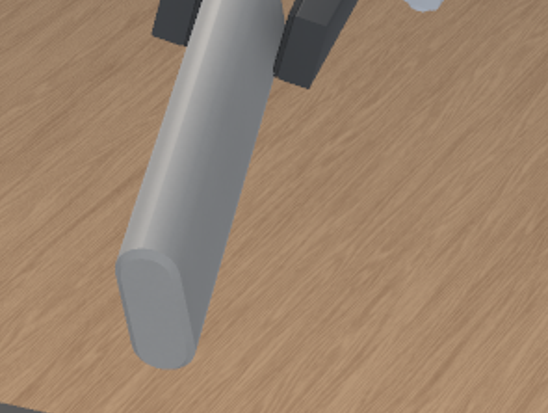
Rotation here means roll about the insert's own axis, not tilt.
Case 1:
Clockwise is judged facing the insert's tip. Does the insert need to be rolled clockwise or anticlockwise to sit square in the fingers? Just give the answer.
clockwise
